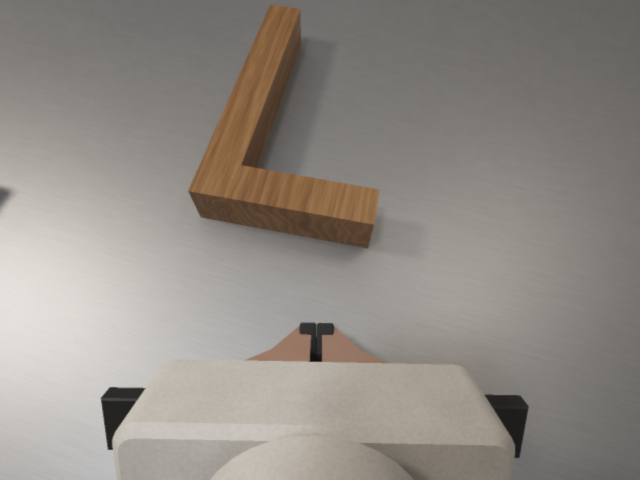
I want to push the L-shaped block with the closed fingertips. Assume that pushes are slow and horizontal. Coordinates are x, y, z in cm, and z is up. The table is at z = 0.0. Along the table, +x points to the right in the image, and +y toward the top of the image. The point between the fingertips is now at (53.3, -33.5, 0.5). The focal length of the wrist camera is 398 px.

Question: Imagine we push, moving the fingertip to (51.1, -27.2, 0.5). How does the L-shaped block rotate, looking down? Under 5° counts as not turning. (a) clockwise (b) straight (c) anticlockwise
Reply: b

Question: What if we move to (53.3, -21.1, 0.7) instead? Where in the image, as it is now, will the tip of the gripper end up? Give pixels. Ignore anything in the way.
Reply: (317, 117)
